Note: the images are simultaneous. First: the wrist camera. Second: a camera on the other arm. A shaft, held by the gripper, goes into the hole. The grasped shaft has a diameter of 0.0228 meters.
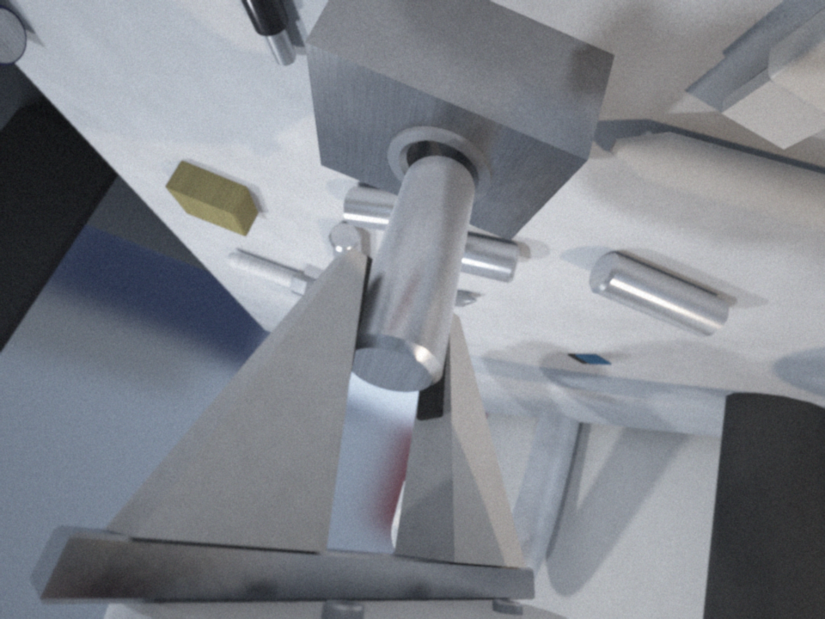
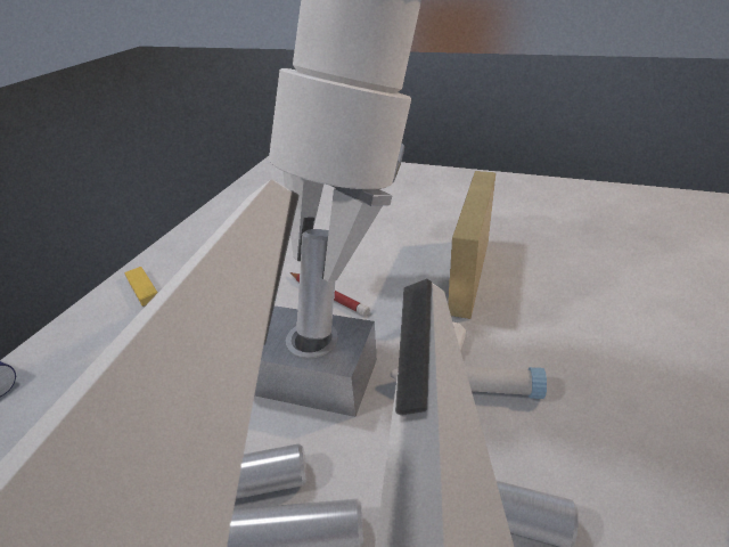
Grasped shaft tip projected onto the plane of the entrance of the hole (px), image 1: (443,174)
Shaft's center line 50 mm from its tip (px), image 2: (318,260)
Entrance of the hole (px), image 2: (311,337)
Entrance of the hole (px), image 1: (438,172)
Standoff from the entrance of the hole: 0.0044 m
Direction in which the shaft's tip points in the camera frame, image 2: [-0.10, 0.95, 0.29]

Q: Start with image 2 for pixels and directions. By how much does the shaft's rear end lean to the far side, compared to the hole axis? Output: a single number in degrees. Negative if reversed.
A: 17

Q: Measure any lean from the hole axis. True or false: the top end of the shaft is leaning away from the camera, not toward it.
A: True
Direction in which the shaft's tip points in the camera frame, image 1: [0.20, -0.78, 0.59]

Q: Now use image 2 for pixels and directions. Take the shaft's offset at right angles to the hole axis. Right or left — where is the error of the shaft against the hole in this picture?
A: Right

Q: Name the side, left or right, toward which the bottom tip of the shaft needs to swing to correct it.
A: right

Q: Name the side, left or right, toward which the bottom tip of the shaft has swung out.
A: left
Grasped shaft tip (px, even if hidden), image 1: (439,185)
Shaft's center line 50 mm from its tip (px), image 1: (406,306)
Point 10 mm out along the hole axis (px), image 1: (428,197)
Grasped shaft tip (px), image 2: (313,333)

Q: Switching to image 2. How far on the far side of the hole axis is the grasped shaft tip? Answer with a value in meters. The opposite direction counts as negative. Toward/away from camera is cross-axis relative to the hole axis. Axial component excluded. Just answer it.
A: -0.0009
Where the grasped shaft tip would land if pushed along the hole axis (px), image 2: (314,338)
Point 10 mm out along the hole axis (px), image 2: (309,326)
